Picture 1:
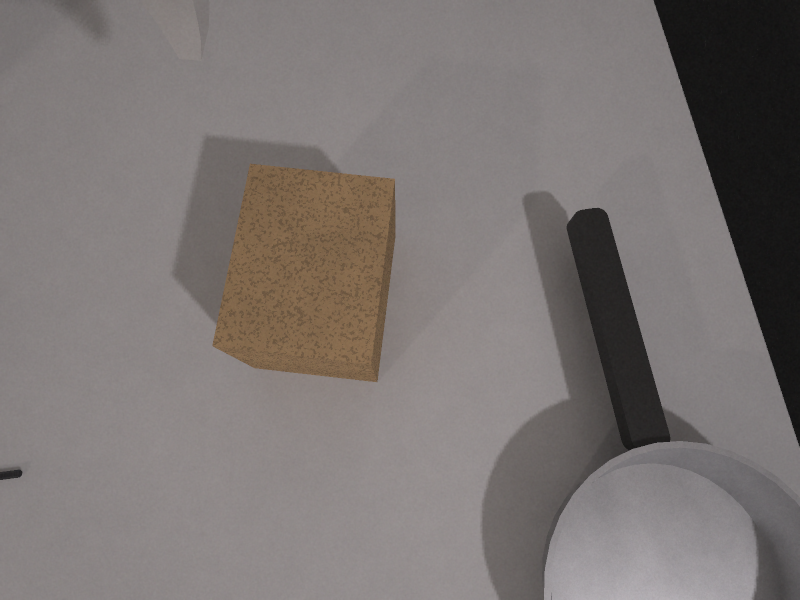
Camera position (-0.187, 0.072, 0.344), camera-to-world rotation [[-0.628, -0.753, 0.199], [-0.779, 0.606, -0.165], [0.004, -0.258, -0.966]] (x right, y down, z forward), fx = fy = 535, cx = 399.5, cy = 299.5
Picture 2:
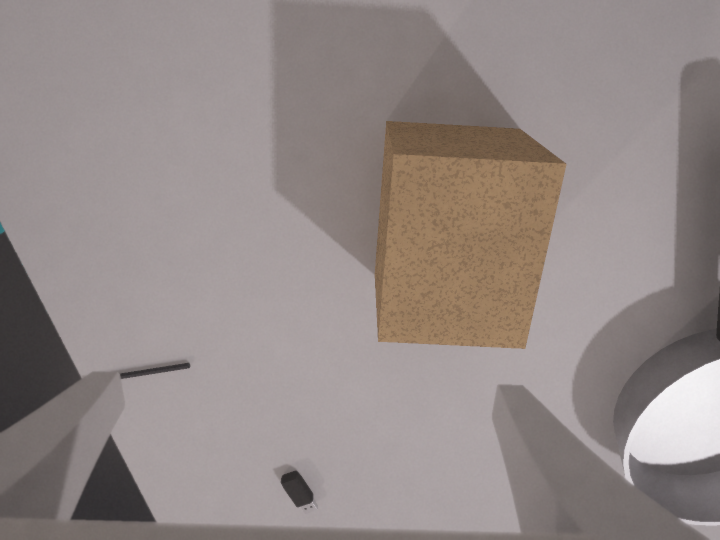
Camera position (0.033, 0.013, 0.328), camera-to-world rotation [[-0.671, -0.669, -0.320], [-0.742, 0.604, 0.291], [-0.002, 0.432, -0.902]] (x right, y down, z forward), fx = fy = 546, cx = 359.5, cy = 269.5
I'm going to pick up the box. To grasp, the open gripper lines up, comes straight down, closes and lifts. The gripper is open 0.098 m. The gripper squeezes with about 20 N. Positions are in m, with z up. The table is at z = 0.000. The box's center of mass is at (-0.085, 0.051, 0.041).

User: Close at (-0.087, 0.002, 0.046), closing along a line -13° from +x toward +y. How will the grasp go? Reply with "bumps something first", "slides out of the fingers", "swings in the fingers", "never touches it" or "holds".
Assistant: slides out of the fingers
